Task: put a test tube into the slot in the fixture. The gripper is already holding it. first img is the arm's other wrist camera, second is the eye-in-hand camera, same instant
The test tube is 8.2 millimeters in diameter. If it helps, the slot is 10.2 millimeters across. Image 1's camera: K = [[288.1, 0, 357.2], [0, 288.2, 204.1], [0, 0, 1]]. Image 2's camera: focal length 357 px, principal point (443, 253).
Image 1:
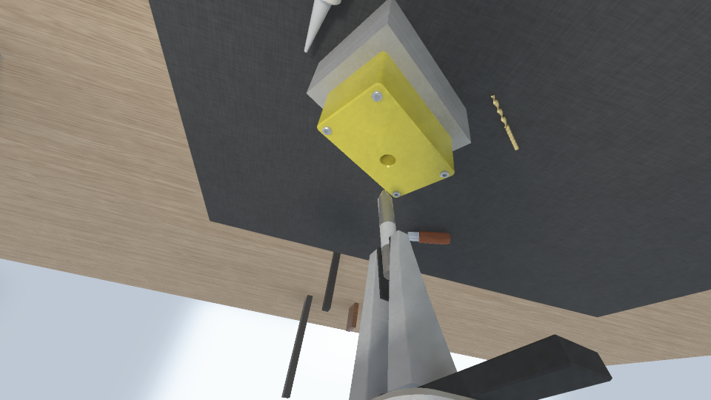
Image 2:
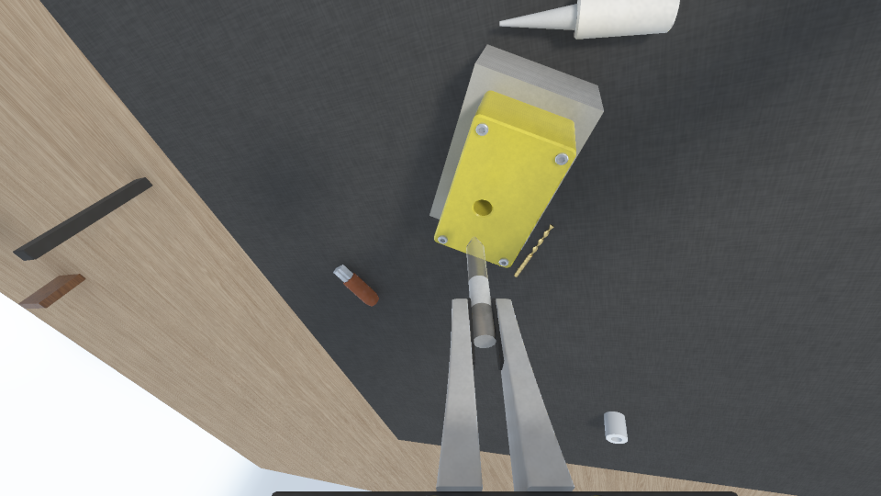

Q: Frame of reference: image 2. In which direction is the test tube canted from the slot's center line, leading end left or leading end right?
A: Left
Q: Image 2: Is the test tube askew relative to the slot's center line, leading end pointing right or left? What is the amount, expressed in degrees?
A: 14° left
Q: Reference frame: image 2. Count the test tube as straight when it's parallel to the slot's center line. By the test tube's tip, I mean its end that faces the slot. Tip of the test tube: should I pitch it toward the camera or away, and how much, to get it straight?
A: Toward, 2°
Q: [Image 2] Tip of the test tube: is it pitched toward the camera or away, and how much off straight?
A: Away, 2°
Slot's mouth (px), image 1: (387, 160)
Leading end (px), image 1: (383, 191)
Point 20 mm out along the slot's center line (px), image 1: (385, 184)
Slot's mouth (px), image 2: (482, 208)
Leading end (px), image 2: (474, 238)
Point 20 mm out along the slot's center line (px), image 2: (476, 231)
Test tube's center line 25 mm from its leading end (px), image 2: (477, 275)
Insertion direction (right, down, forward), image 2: [0.24, -0.65, 0.72]
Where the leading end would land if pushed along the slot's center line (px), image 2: (482, 207)
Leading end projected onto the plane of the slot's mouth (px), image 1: (387, 160)
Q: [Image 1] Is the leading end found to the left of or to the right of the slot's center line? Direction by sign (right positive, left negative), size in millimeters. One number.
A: 0
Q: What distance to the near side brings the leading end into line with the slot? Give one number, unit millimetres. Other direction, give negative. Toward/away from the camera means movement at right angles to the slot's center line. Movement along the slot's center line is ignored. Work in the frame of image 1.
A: 0
